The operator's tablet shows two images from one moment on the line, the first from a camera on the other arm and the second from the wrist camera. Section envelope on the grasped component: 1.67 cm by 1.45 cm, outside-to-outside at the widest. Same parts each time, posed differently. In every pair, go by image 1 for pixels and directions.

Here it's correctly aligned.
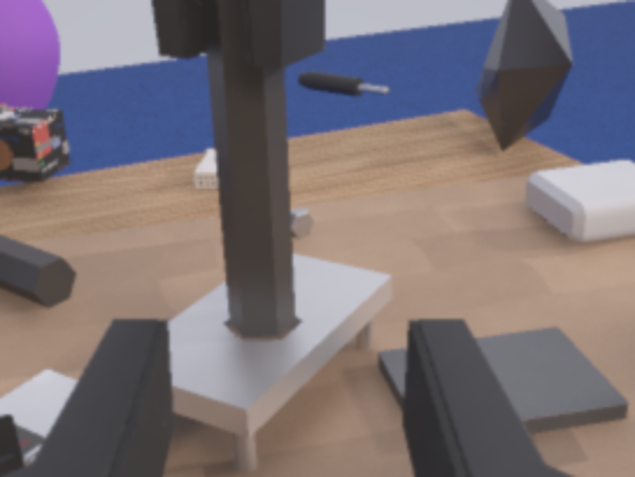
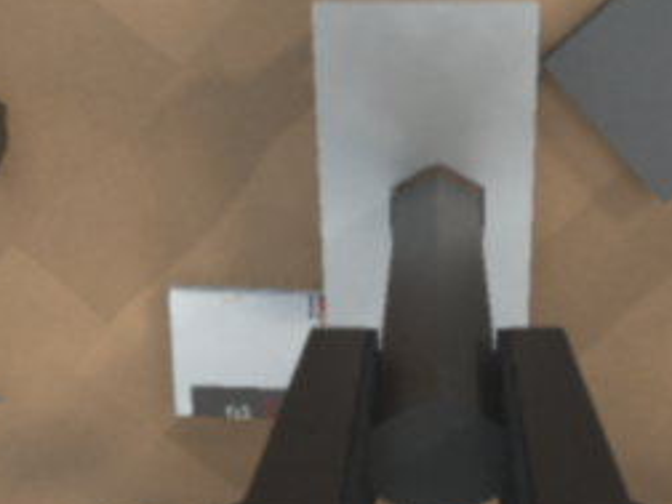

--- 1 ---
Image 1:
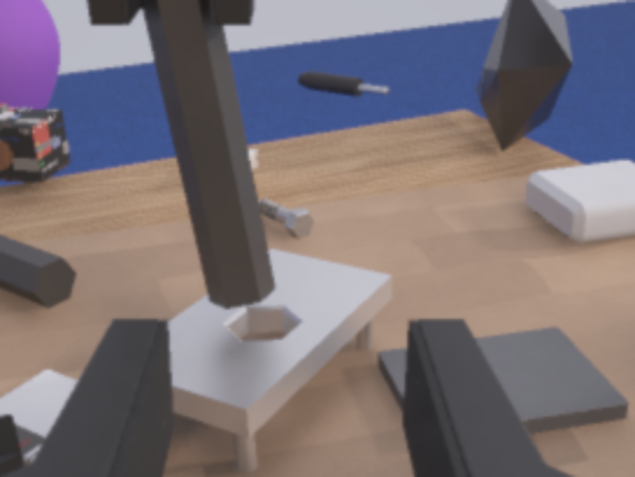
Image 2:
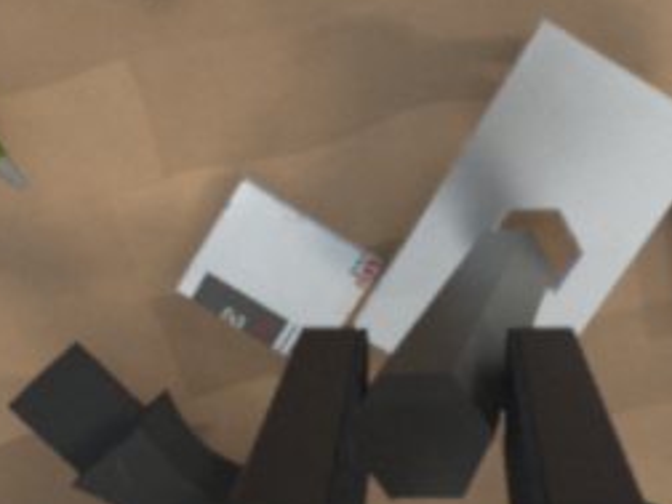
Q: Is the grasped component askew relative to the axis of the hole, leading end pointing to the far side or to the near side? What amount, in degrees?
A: 7 degrees to the near side
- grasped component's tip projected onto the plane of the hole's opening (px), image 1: [245, 324]
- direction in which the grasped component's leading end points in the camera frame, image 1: [0.18, 0.92, 0.34]

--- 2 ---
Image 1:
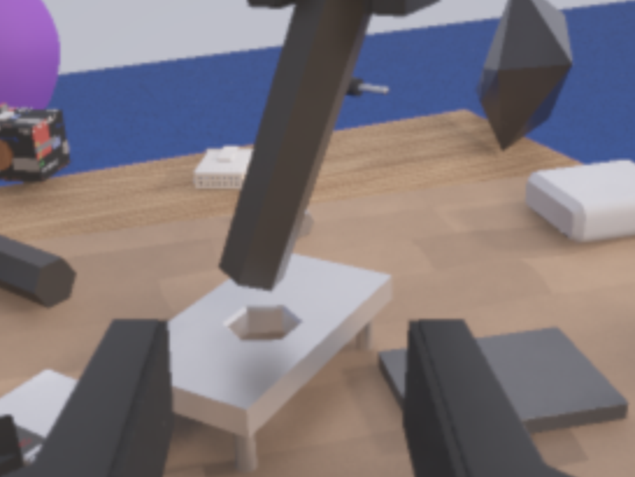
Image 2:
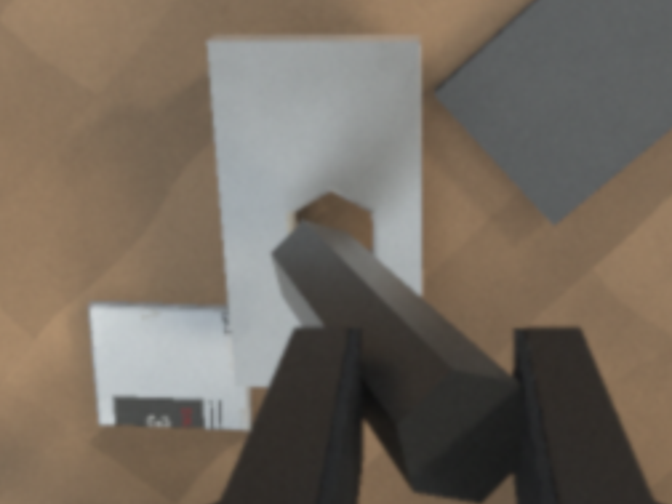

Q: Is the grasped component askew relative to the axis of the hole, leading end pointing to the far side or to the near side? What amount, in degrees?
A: 4 degrees to the far side
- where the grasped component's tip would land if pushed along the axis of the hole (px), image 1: [254, 321]
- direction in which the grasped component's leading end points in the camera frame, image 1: [-0.28, 0.83, 0.48]

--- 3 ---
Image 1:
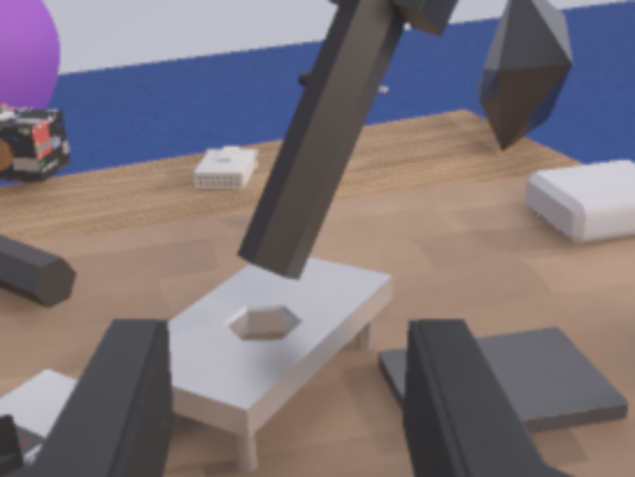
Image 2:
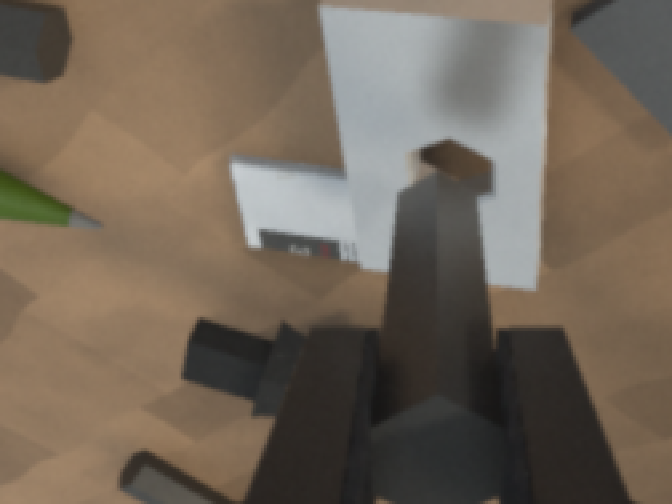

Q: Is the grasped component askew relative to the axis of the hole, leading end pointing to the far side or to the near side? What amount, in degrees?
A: 19 degrees to the near side
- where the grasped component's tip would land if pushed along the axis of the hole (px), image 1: [270, 316]
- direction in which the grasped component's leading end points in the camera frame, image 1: [-0.38, 0.92, 0.11]

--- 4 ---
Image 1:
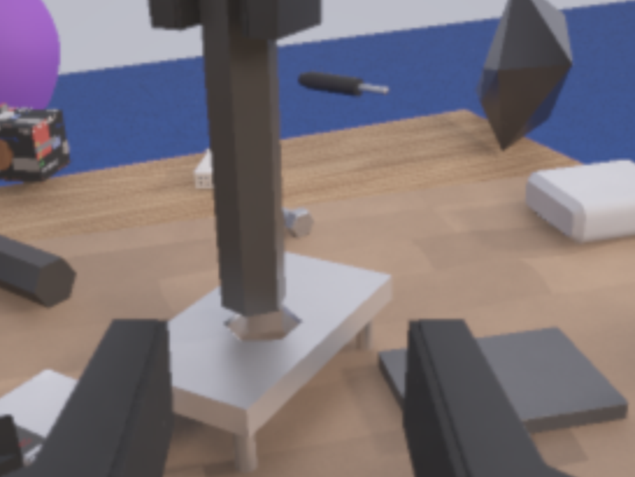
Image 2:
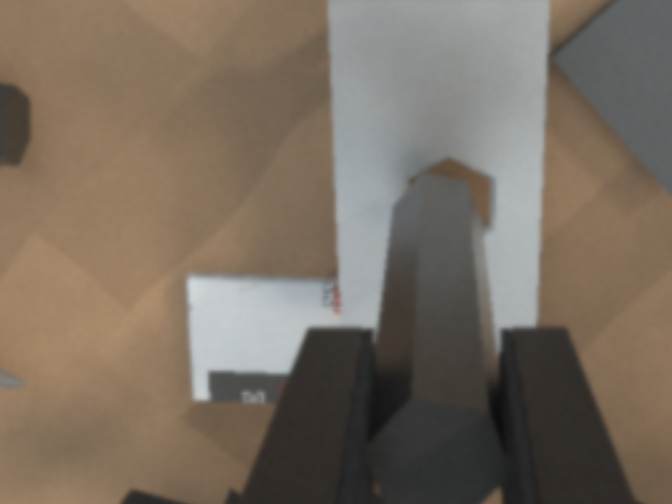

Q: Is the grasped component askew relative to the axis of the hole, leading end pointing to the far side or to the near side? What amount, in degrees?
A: 0 degrees
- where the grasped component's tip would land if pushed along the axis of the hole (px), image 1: [255, 320]
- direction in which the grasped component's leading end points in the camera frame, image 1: [0.03, 0.89, 0.45]

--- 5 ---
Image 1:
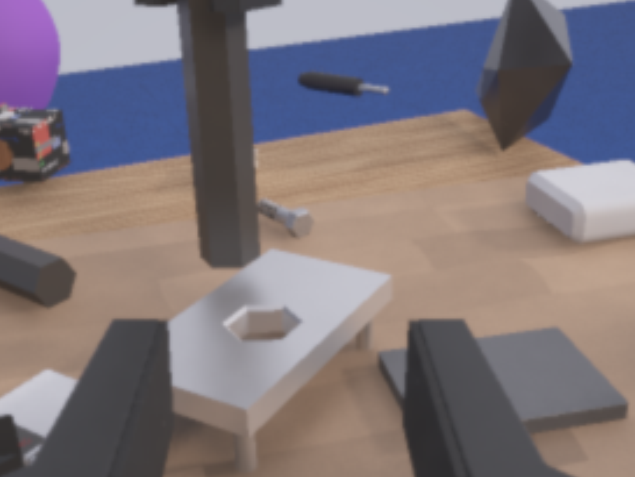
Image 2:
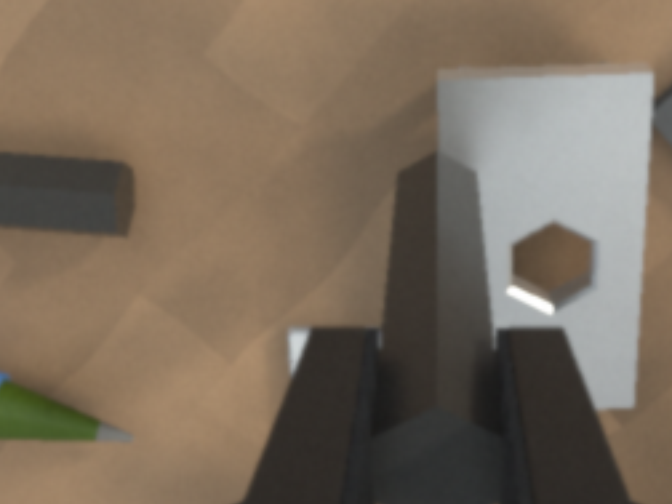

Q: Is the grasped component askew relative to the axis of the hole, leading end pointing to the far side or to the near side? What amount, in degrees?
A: 1 degree to the near side
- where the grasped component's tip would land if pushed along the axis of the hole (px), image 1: [231, 275]
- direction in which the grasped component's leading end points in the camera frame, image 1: [0.04, 0.89, 0.45]
